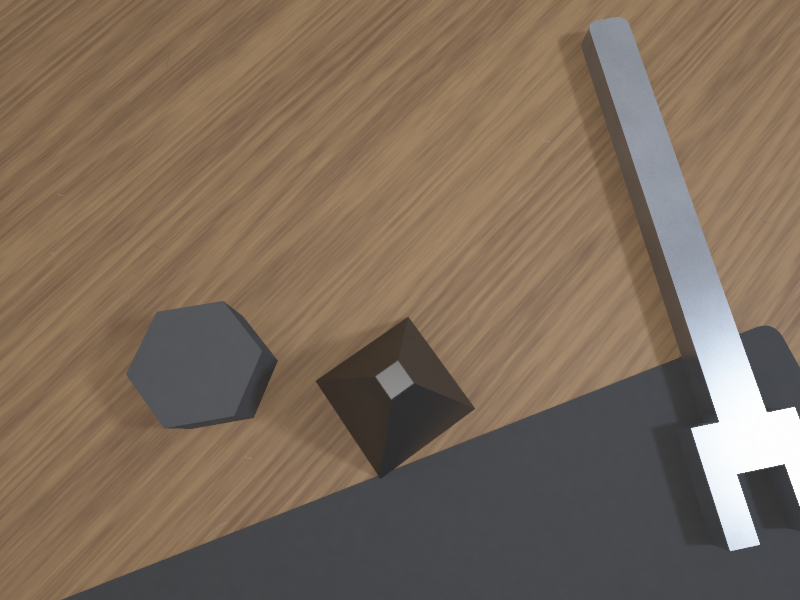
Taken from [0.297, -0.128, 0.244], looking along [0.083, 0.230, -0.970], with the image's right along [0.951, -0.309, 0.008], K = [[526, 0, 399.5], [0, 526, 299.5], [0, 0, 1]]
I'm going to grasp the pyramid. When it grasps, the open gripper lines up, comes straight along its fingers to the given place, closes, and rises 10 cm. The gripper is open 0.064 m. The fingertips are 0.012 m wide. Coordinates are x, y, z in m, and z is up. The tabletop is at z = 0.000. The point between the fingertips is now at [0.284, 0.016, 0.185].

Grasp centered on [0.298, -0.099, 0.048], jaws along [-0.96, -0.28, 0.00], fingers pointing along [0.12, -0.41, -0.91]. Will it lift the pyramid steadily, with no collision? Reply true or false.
true
